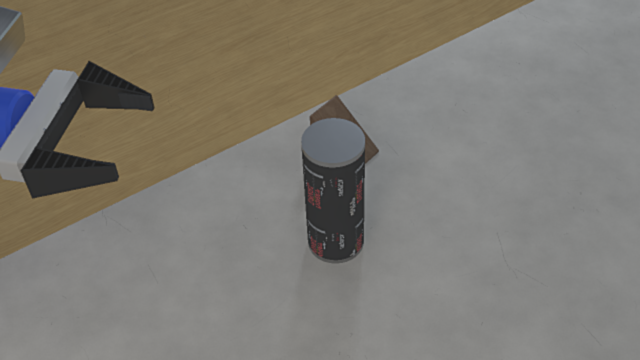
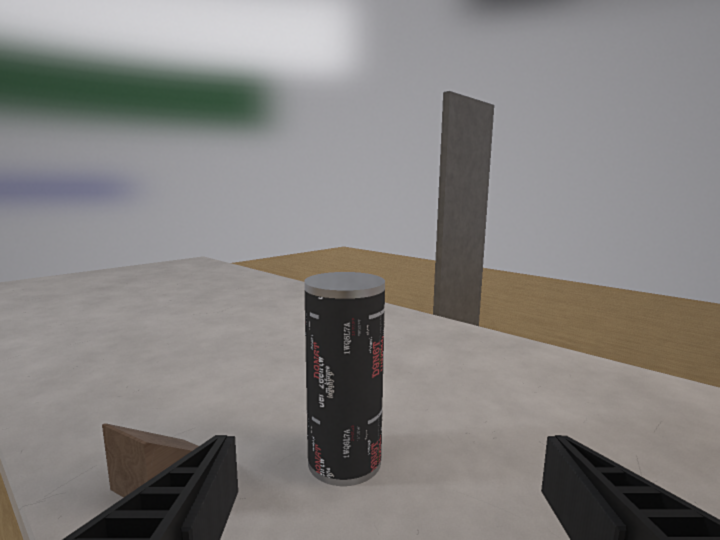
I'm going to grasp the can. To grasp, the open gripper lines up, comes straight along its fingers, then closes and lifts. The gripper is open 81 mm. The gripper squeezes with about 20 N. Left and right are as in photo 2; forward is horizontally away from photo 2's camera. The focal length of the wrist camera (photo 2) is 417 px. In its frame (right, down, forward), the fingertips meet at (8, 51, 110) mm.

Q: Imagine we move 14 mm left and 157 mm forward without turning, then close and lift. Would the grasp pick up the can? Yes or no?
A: No
